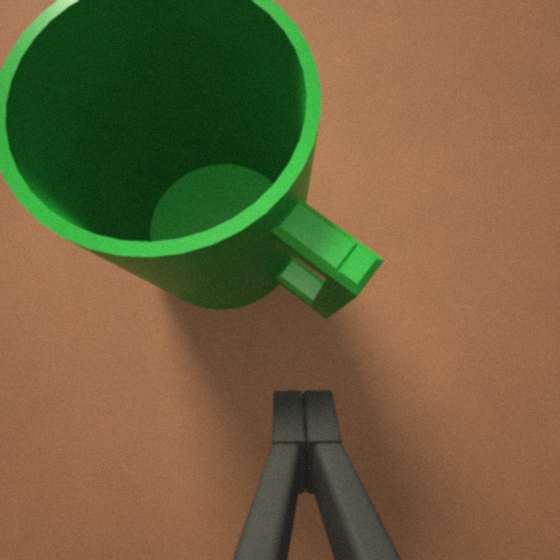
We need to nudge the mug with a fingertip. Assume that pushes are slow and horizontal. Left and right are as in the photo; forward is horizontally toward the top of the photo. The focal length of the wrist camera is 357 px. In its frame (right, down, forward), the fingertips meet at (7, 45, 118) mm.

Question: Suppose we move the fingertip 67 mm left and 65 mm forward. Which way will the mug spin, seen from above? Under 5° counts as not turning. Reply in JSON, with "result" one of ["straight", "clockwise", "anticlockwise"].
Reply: {"result": "clockwise"}
